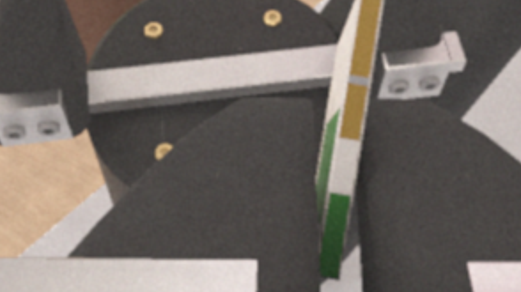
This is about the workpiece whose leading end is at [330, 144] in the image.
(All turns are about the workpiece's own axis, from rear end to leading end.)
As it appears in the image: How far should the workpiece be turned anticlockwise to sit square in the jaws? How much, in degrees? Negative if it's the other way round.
9
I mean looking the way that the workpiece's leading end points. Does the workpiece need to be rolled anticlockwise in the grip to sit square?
Yes
